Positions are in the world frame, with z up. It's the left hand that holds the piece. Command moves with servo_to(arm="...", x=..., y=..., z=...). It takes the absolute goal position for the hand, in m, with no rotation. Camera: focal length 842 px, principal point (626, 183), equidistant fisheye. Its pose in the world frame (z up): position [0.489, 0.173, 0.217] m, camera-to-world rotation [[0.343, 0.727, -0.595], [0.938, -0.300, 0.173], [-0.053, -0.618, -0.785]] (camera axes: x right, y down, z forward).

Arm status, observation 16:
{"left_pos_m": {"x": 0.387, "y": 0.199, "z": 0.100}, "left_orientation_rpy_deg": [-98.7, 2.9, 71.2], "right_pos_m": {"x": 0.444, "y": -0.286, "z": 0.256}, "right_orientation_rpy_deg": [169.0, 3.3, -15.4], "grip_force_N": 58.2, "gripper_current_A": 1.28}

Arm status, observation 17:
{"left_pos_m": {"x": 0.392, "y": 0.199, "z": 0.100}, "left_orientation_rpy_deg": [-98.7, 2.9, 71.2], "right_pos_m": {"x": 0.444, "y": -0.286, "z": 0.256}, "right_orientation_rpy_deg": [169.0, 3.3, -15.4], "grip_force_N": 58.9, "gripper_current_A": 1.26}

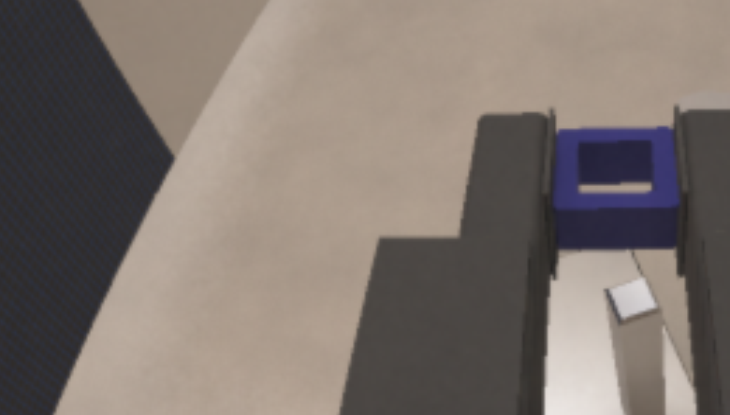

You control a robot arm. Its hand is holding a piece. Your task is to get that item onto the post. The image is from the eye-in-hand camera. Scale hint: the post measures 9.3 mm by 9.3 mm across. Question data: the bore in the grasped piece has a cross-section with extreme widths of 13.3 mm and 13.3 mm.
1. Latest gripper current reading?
1.26 A

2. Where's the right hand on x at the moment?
0.444
